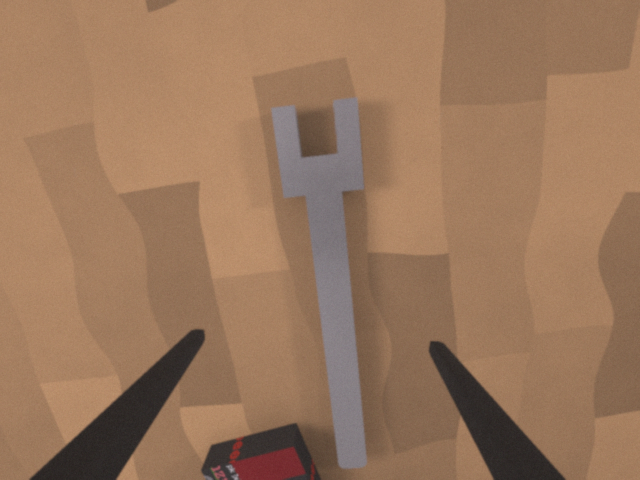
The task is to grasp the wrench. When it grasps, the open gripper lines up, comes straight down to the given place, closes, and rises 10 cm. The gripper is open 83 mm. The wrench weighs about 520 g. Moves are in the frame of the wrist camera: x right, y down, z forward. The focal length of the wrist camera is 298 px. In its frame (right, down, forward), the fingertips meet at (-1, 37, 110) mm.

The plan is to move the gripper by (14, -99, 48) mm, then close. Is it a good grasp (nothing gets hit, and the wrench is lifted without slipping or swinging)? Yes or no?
No

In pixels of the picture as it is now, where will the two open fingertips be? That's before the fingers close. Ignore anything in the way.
(266, 120) and (422, 127)

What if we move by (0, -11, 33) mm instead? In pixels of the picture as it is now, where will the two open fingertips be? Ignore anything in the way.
(231, 291) and (404, 299)

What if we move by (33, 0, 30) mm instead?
(299, 314) and (475, 323)

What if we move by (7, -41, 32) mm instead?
(244, 227) and (418, 236)

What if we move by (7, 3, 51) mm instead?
(255, 311) and (408, 318)
